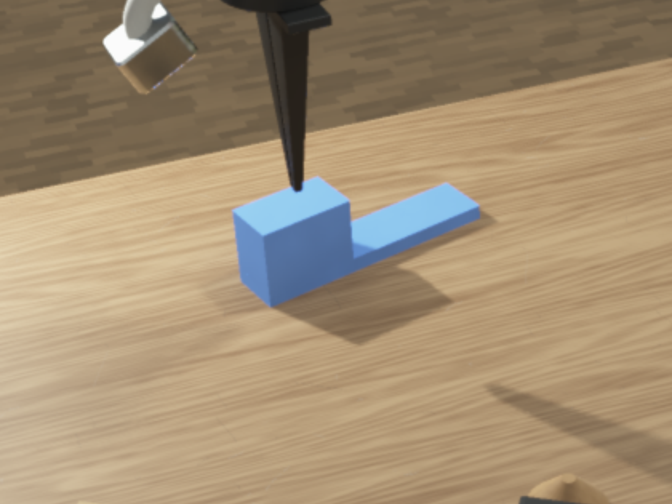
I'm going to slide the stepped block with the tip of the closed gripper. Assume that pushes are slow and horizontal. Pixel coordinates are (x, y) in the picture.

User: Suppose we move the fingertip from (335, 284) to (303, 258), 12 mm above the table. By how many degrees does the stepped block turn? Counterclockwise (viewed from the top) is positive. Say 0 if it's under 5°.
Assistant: -16
